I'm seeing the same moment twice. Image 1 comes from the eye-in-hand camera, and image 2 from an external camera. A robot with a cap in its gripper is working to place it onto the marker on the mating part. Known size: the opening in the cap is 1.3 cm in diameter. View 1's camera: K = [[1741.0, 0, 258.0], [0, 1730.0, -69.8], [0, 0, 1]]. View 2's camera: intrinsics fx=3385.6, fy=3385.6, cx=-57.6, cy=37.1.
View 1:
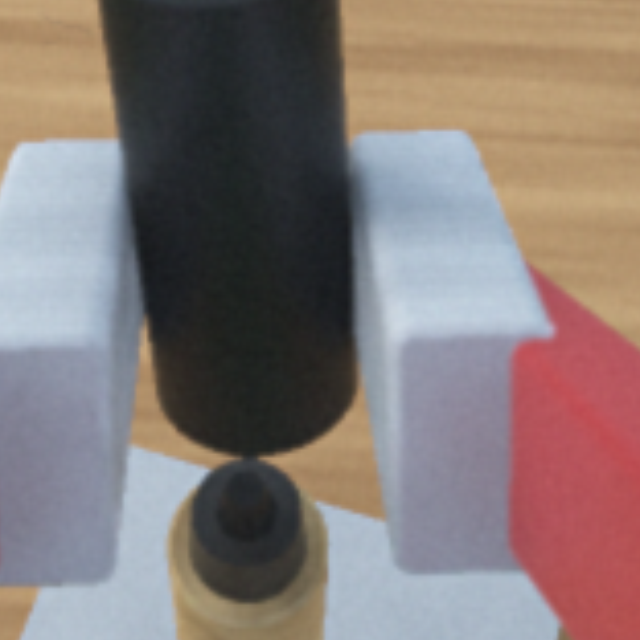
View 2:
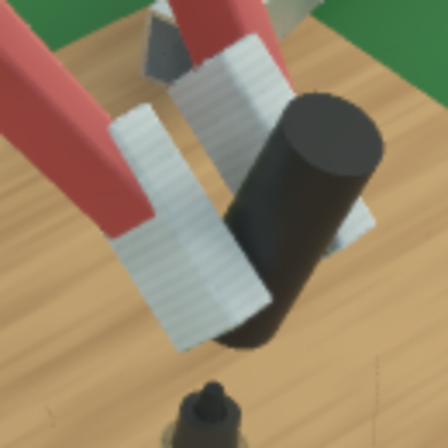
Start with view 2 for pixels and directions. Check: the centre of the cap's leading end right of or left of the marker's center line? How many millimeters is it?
1 mm right

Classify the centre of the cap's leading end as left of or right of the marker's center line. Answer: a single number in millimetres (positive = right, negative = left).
1

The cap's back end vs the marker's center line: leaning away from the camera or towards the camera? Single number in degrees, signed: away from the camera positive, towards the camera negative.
-6

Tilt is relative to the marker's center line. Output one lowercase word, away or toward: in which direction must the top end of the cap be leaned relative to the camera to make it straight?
away

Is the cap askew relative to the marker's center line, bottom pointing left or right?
left

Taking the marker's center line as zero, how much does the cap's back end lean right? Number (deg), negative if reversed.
15

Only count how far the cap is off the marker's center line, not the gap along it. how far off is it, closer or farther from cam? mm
closer, 2 mm

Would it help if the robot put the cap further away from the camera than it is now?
Yes
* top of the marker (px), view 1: (245, 488)
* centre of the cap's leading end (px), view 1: (257, 377)
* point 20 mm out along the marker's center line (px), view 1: (242, 391)
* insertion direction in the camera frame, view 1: [0.01, 0.65, 0.76]
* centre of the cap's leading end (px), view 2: (230, 309)
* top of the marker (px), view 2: (214, 388)
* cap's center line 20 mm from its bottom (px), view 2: (274, 233)
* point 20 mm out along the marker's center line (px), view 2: (228, 299)
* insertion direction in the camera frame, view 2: [-0.07, 0.79, 0.61]
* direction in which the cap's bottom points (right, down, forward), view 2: [-0.30, 0.66, 0.69]
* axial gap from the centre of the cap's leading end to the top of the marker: 20 mm
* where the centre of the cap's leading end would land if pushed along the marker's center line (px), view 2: (216, 396)
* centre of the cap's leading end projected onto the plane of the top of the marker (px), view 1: (259, 473)

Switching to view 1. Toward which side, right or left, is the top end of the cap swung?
left

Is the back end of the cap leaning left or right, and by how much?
Left, 3°
